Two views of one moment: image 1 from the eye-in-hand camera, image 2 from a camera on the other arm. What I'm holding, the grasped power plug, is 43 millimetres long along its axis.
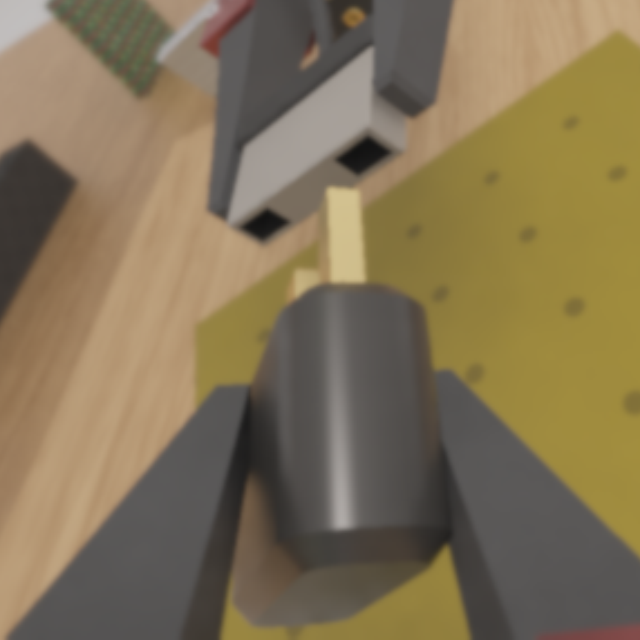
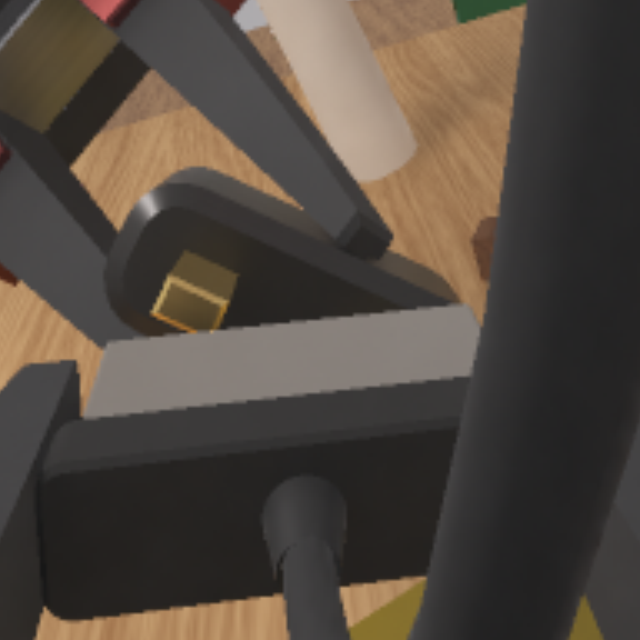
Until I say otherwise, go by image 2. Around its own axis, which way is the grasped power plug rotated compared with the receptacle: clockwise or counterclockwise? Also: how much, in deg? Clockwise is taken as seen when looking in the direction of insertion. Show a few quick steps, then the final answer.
Across its leading end, its midline runs from (159, 295) to (431, 421)
Matched to the receptacle, that would run from (144, 373) to (443, 343)
So it's rolled about 29° counterclockwise
Final answer: counterclockwise, 29 deg
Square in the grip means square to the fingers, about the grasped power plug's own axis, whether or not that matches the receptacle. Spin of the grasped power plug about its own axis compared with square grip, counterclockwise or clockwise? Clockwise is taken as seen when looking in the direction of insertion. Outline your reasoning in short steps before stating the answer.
Across its leading end, its midline runs from (159, 295) to (431, 421)
Square in the fingers, that would run from (178, 263) to (412, 453)
So it's rolled about 14° clockwise
Final answer: clockwise
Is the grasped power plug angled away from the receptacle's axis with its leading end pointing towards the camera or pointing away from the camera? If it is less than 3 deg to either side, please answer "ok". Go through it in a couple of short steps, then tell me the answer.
Leading end at (295, 358)
30 mm back along its center line: (296, 296)
If it were straight, that would be at (287, 253)
The difference has a component of 42.5 px away from the camera
At about 8.19 px/mm, that's 42.5 / 8.19 = 5.2 mm
Its tail end leans asin(5.2 / 30) = 10° that way, so its leading end points towards the camera
Final answer: towards
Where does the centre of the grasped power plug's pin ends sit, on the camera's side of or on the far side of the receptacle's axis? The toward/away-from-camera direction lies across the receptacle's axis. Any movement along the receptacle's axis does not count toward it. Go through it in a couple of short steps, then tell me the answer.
Image 2: leading end at (295, 358), receptacle at (294, 364)
Image 1: leading end at (320, 241), receptacle at (311, 192)
Let g be the gap along the axis, d the offset away from image 2's camera, and s the offset to the right in image 2
s ≈ 0.2 mm
In image 2 it looks 0.5 mm out along the axis: 0.4 g - 0.92 d = 0.5
In image 1 it looks 6.8 mm out along the axis: 0.76 g + 0.39 d + 0.53 s = 6.8
Solving: g = 7.4 mm, d = 2.7 mm
Final answer: far side
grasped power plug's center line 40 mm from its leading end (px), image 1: (329, 567)
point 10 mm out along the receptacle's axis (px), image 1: (304, 247)
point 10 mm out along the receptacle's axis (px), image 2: (290, 320)
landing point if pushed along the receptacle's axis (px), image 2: (297, 393)
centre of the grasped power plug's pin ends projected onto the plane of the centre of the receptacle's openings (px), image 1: (324, 201)
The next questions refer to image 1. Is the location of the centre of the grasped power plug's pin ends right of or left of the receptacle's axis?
right
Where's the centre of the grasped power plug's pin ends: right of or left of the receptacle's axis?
right
